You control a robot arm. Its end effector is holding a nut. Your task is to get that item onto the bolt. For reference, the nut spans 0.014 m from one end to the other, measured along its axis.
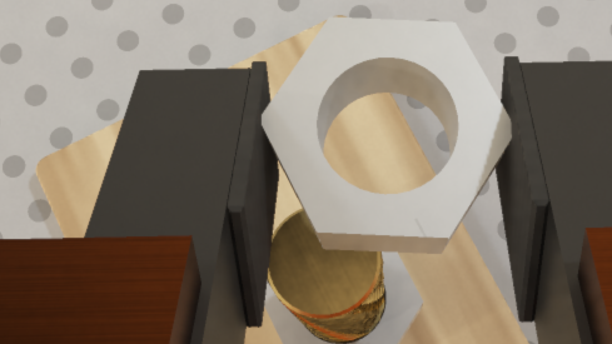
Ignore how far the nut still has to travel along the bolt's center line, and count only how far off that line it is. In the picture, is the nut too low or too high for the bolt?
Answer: It's too high in the picture.

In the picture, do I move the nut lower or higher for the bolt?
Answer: Move it lower in the picture.

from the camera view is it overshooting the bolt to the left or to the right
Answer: to the right

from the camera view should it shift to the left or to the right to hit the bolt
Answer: to the left
